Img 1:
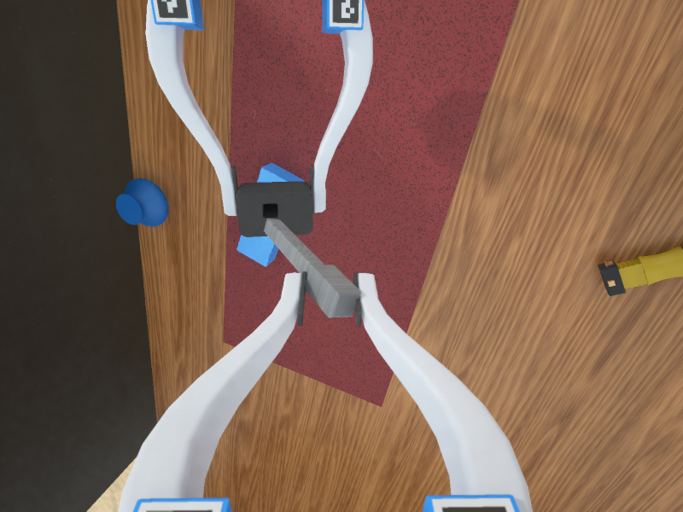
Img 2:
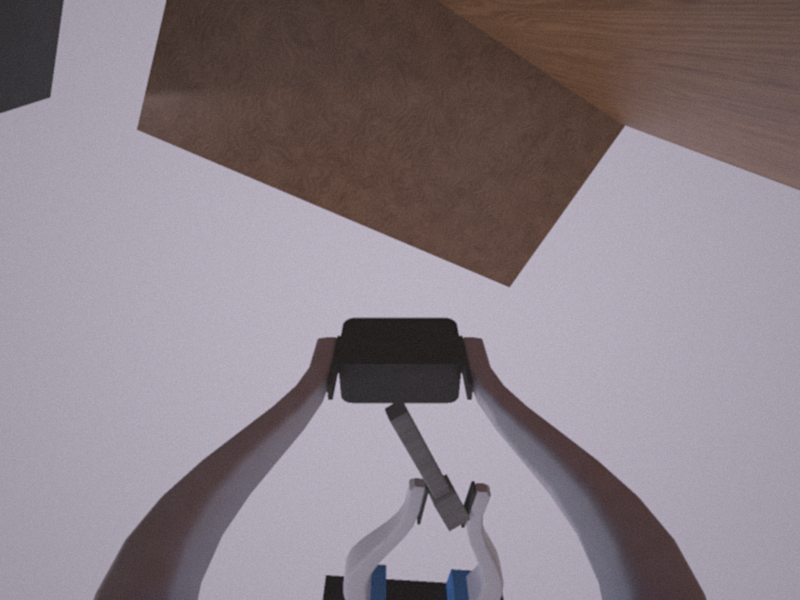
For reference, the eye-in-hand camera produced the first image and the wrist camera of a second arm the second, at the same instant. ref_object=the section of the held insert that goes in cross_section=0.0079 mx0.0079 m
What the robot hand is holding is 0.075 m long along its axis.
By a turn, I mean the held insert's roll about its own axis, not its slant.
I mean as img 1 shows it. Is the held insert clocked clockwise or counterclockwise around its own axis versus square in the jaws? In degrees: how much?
Clockwise, 18.4°
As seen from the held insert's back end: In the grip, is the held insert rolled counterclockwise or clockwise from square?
Clockwise
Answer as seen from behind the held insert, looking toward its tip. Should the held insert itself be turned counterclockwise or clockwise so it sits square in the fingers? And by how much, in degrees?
Counterclockwise, 18.4°
